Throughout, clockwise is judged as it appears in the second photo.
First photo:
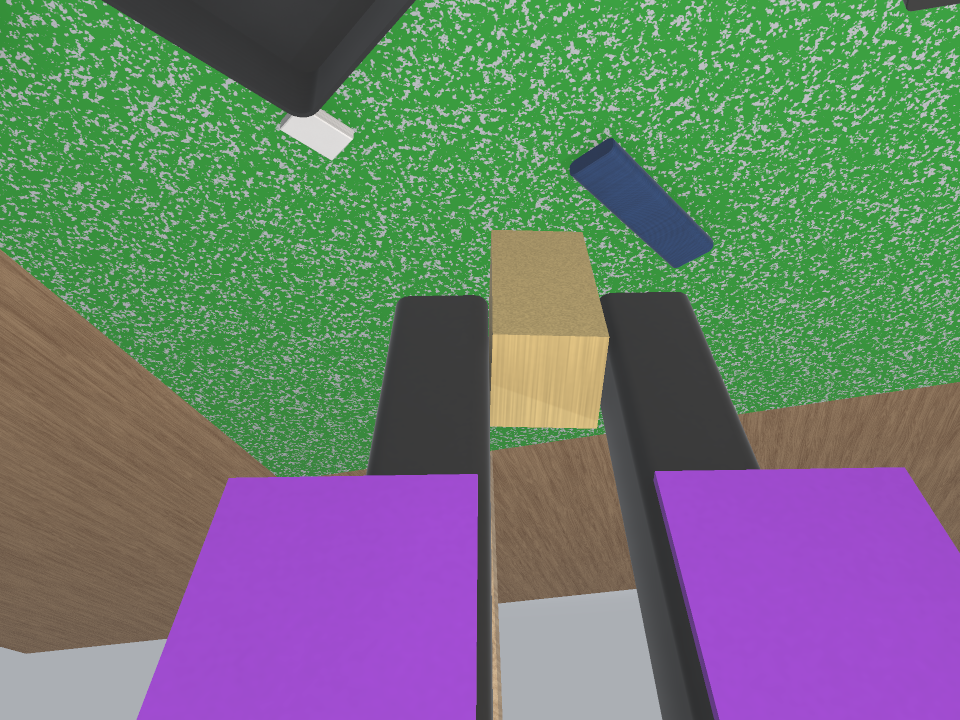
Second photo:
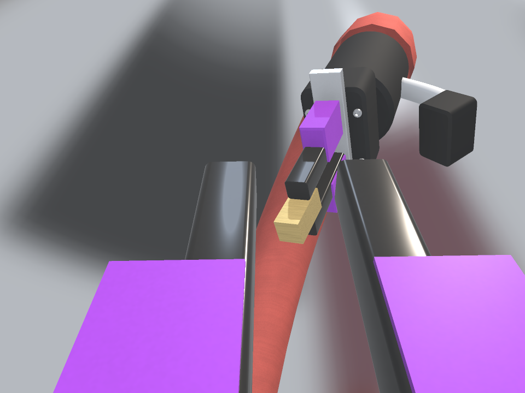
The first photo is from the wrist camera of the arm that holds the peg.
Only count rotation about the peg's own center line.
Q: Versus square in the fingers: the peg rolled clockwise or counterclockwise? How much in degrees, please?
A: 2.5° counterclockwise
